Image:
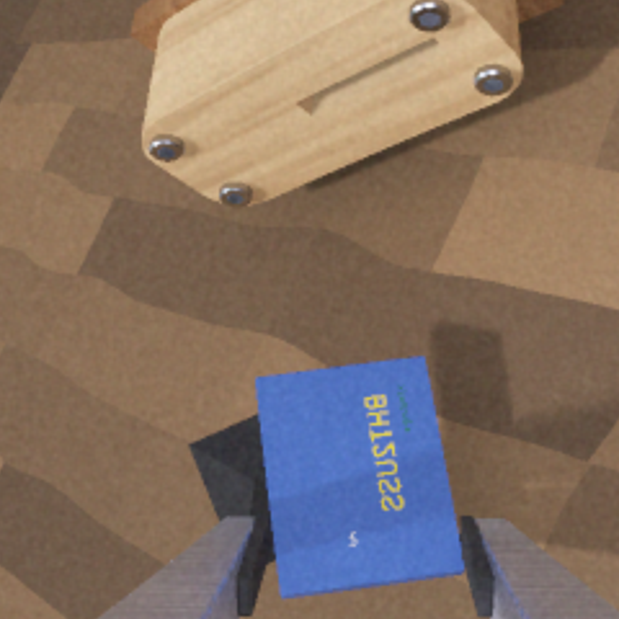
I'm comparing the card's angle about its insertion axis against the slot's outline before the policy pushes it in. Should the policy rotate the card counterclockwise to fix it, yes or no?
Yes.

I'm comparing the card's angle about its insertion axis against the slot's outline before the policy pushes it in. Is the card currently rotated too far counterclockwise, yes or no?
No.

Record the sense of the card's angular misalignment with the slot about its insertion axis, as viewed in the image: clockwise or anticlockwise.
clockwise

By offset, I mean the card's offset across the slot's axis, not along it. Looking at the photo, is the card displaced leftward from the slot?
Yes

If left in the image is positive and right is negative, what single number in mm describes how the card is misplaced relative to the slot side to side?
+3.0 mm

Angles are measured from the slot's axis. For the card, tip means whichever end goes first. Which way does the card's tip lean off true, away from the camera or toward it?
Away

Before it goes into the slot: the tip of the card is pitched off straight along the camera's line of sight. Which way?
Away from the lens

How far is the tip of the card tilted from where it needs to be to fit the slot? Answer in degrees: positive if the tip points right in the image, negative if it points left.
-10°

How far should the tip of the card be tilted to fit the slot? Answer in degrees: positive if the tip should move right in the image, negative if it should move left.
+10°

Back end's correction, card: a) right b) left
b

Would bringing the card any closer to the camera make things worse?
No

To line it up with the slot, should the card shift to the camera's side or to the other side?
the camera's side
